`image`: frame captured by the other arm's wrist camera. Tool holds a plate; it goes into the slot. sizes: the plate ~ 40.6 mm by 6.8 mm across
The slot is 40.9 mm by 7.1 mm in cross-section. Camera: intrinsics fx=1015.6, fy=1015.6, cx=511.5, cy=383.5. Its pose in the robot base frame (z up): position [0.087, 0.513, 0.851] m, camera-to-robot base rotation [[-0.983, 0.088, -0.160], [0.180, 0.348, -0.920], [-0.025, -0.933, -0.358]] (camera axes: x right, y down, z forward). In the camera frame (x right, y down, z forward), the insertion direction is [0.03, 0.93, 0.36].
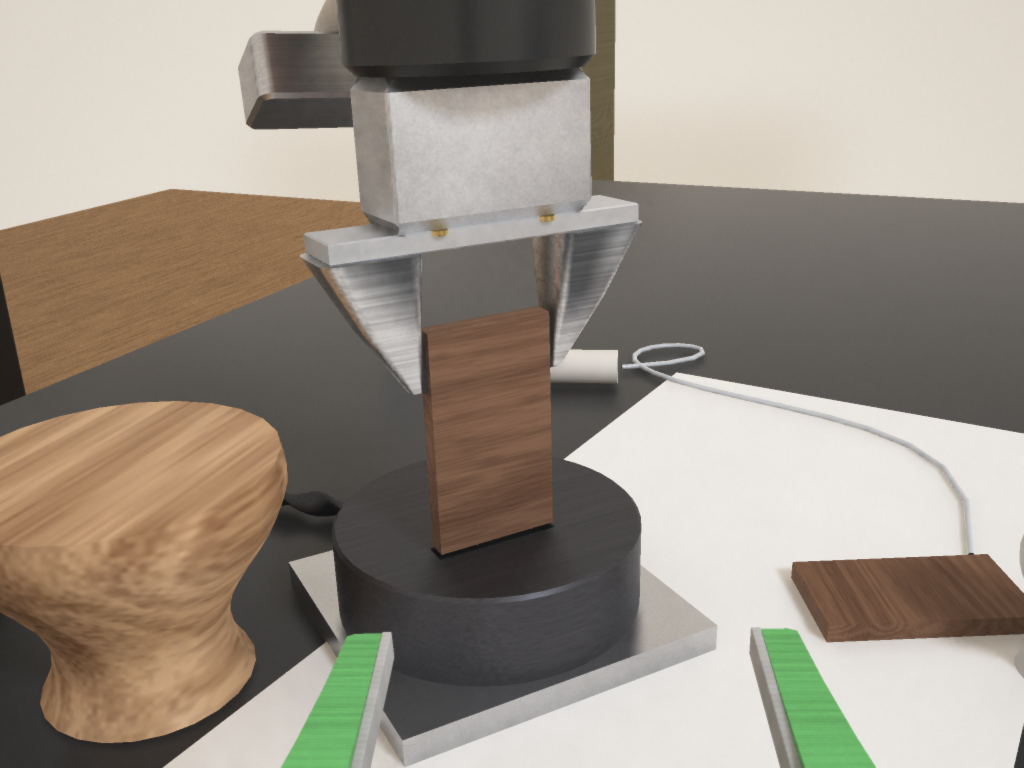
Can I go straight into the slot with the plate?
Yes. It's lined up and straight, so slide it straight in.

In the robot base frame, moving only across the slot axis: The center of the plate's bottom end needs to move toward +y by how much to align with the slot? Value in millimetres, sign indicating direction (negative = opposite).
-0.1

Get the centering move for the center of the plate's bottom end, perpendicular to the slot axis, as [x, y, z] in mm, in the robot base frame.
[0.1, -0.1, 0.0]

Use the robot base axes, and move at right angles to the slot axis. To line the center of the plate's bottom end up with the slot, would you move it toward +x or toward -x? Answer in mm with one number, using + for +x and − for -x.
0.1

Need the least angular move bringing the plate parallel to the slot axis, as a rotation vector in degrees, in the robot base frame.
[1, 0, 0]

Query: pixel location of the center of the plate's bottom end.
(493, 533)

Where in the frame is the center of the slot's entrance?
(493, 537)

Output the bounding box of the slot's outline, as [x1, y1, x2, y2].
[431, 517, 553, 558]

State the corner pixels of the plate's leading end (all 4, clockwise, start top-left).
(432, 545), (542, 513), (552, 522), (441, 555)

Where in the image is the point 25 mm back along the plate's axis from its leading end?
(490, 465)

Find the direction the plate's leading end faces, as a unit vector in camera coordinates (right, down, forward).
[0.03, 0.93, 0.37]

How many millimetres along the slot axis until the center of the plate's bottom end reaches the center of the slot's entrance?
1.3 mm

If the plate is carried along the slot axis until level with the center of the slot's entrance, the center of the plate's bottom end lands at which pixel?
(493, 537)
